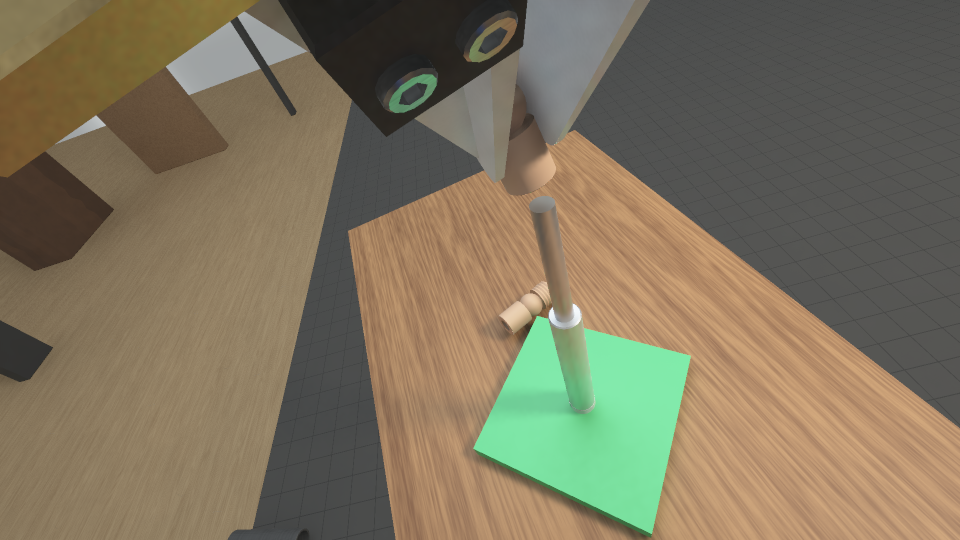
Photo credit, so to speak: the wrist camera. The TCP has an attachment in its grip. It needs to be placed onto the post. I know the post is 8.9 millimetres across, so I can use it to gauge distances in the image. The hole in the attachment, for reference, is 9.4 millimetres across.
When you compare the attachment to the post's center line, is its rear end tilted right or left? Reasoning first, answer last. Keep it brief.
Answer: Leading end at [530, 179]
10 mm back along its center line: [518, 153]
If it were straight, that would be at [525, 153]
The difference has a component of 6.8 px left
At about 3.19 px/mm, that's 6.8 / 3.19 = 2.1 mm
Its rear end leans asin(2.1 / 10) = 12° that way, so its leading end points right
=> Left

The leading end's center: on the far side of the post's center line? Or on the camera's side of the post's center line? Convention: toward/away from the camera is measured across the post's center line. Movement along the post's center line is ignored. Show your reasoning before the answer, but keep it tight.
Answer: Leading end at [530, 179], post at [541, 204]
Gap along the axis ≈ 8.5 mm
Pushed straight on, it lands at [535, 199]
Its miss has a component of 6.7 px away from the camera
Scale that way ≈ 1.8 px/mm
Offset = 6.7 / 1.8 = 3.7 mm
=> Far side

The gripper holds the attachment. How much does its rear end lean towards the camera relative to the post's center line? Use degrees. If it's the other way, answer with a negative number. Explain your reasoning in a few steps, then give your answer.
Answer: Leading end at [530, 179]
10 mm back along its center line: [518, 153]
If it were straight, that would be at [525, 153]
The difference has a component of 2.0 px away from the camera
At about 1.68 px/mm, that's 2.0 / 1.68 = 1.2 mm
Its rear end leans asin(1.2 / 10) = 7° that way, so its leading end points towards the camera
=> -7

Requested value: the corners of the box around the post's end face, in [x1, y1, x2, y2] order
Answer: [529, 195, 555, 213]

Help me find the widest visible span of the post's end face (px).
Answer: 26

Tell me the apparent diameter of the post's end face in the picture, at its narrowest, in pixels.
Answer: 16

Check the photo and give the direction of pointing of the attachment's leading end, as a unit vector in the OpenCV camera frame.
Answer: [0.47, 0.68, 0.56]

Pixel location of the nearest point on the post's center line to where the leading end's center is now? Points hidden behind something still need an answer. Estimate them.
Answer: [537, 184]
